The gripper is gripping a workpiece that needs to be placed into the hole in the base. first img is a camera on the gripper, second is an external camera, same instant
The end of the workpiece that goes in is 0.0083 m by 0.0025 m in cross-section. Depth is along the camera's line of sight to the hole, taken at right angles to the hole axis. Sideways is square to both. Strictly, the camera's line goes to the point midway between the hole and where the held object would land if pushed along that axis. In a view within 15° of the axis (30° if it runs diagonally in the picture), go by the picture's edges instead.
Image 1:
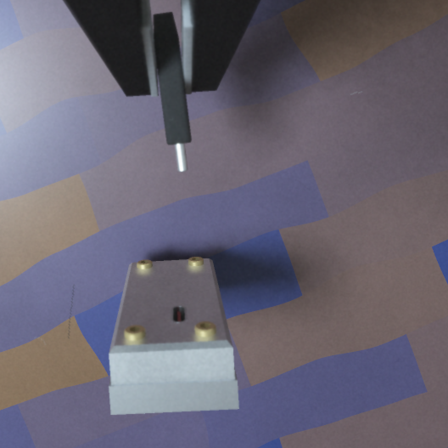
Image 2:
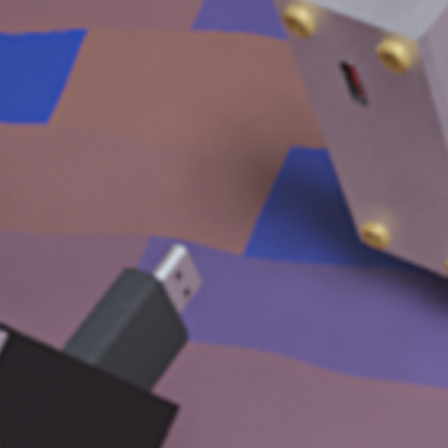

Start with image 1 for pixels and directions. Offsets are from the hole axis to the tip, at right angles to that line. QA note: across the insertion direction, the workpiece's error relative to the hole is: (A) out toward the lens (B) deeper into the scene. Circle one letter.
B
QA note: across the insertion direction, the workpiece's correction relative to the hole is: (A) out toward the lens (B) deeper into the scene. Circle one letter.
A
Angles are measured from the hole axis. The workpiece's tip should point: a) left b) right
a
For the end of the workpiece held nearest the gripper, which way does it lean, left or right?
left
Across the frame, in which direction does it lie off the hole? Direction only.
right
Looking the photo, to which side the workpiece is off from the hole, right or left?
Right
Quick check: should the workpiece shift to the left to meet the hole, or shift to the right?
It should shift to the left.
